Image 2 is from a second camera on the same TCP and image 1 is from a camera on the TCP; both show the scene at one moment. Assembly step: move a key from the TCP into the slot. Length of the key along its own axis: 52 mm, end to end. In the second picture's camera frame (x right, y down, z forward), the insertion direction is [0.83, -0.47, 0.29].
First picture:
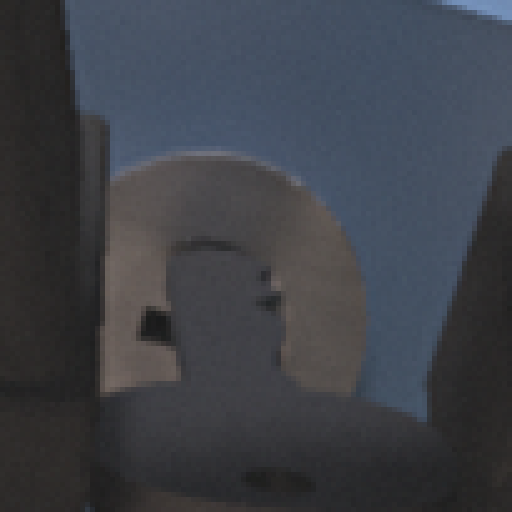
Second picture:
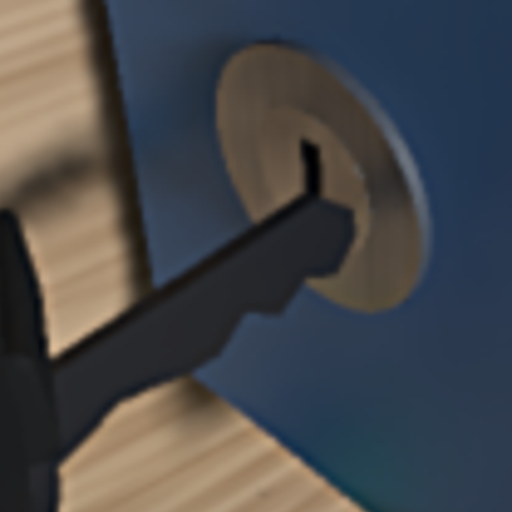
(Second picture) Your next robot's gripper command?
Roll the key 10.4° clockwise, as seen from its back end. Move the key 4.0 mm up in the image and 4.1 mm away from the camera. Then push it straight in.
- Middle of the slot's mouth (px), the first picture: [195, 336]
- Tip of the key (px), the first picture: [218, 264]
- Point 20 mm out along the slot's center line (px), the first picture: [212, 438]
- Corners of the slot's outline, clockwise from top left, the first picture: [145, 305], [255, 334], [244, 367], [135, 338]
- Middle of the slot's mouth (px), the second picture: [313, 181]
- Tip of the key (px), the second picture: [347, 218]
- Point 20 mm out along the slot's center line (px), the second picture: [128, 298]
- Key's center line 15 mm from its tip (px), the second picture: [211, 311]
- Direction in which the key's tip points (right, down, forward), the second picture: [0.82, -0.48, 0.32]
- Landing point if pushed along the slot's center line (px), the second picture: [361, 208]
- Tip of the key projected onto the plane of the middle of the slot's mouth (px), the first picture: [217, 257]
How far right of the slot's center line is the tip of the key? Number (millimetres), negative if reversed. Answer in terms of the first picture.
2.6
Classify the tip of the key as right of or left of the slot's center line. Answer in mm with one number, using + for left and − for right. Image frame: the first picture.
-2.6
